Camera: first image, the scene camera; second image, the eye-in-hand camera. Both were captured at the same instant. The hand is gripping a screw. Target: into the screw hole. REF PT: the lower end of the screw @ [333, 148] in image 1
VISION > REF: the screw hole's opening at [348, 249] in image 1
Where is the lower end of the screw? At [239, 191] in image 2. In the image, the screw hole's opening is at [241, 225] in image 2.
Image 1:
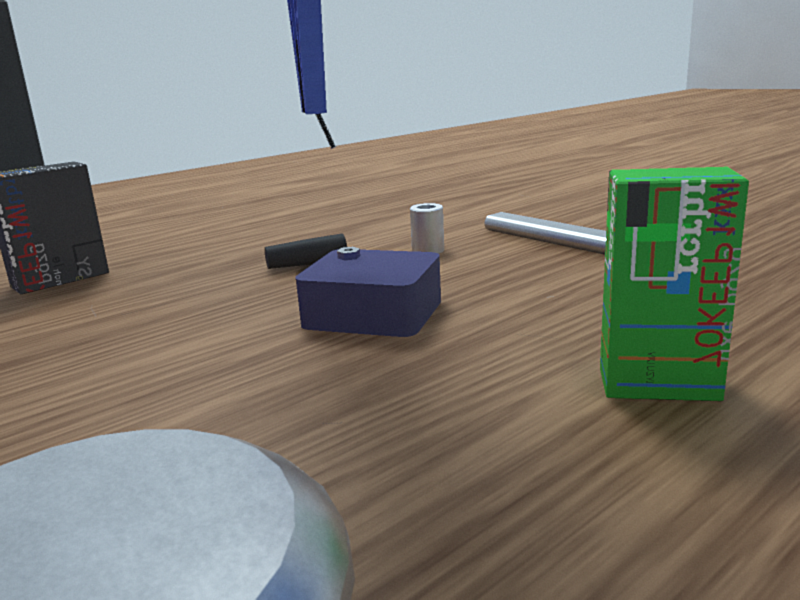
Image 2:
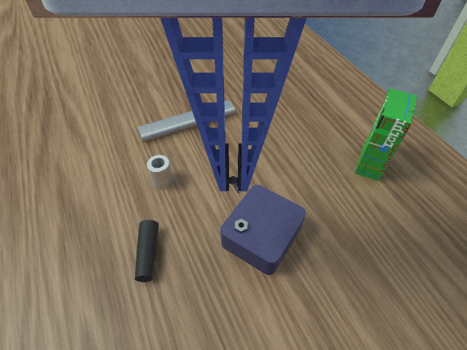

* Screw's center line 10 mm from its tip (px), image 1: [323, 126]
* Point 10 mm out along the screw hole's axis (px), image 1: [346, 228]
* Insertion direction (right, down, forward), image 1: [0.06, 0.94, 0.34]
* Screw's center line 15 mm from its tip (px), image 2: [235, 183]
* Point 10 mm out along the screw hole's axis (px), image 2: [241, 217]
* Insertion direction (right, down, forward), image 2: [0.00, 0.62, 0.79]
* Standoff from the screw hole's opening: 45 mm
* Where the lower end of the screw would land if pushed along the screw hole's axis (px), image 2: [238, 227]
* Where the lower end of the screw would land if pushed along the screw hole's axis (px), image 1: [342, 249]

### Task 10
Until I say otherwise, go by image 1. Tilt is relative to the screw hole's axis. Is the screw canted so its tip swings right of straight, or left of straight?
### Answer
Right

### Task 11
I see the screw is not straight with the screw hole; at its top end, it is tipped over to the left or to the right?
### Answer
It is tipped to the left.

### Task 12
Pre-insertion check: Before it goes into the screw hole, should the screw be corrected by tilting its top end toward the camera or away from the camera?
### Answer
Its top end should be tilted 7° toward the camera.

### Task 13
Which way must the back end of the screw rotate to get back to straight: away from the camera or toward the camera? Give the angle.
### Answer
Toward the camera, 7°

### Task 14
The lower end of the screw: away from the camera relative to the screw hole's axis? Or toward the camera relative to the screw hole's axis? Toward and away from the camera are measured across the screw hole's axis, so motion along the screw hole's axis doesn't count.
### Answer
Away

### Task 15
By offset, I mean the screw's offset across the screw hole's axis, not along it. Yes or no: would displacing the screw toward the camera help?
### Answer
Yes
